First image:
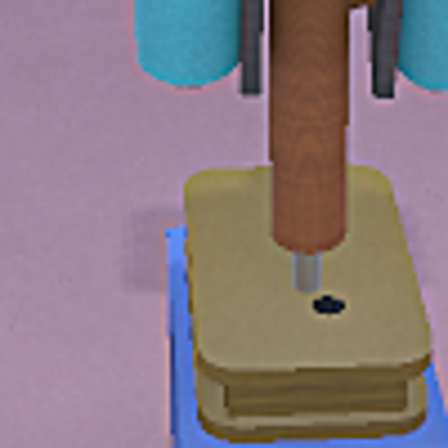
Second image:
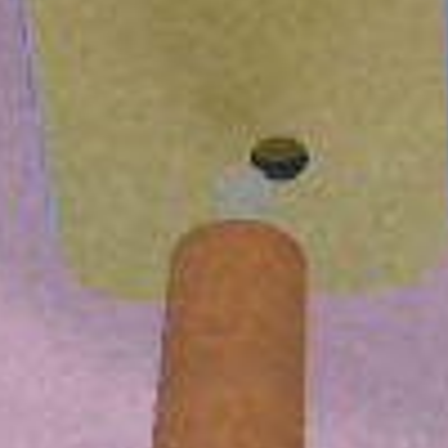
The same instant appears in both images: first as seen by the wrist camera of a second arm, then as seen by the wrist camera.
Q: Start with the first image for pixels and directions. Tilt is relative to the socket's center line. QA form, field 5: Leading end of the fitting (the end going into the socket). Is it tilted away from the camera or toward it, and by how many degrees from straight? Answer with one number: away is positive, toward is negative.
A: 6.4°
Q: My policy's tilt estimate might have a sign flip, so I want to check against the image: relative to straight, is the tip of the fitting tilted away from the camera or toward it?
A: The tip is tilted away from the camera.
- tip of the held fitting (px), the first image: (308, 284)
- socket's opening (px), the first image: (328, 305)
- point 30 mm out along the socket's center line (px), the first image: (336, 102)
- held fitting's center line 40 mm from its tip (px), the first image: (309, 20)
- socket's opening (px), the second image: (279, 158)
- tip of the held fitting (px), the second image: (242, 182)
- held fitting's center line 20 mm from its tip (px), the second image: (231, 381)
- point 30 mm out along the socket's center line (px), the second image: (283, 429)
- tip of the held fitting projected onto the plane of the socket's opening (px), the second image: (242, 157)
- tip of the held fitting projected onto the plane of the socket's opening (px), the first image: (307, 305)
